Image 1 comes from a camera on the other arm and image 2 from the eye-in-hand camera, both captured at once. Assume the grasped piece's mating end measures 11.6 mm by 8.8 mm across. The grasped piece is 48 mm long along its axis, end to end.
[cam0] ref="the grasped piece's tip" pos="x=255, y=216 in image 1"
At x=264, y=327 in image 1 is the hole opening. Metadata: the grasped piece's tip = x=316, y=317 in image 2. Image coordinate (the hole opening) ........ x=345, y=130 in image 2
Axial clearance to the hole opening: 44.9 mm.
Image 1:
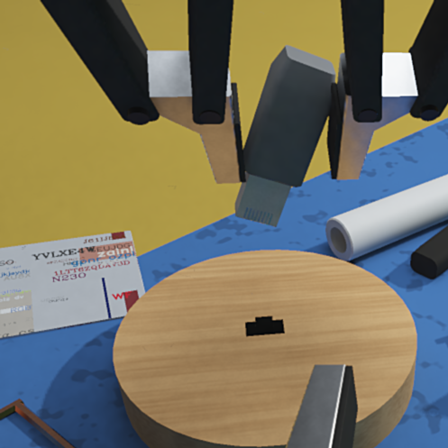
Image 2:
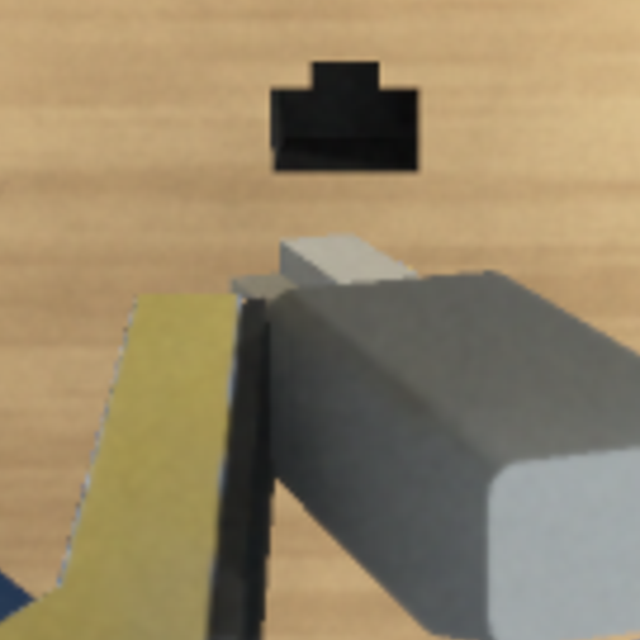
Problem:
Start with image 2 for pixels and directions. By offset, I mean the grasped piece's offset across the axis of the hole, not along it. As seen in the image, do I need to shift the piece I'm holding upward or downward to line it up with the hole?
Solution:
upward
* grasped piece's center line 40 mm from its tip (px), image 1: x=300, y=87
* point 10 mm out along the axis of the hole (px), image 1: x=262, y=303
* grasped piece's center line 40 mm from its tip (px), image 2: x=549, y=498
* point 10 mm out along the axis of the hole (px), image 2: x=339, y=155
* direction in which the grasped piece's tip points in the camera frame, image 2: [-0.35, -0.20, 0.91]
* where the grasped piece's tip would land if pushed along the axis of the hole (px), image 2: x=346, y=172
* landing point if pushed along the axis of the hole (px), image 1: x=265, y=334
